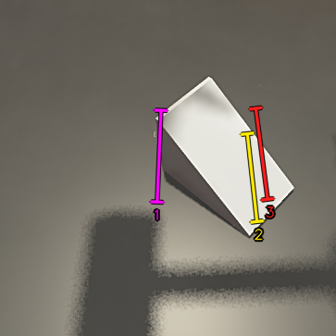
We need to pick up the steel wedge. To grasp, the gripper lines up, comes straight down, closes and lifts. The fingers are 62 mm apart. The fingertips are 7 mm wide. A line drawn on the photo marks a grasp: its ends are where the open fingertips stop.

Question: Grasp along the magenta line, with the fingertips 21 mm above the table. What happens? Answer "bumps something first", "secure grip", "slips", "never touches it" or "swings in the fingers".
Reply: slips
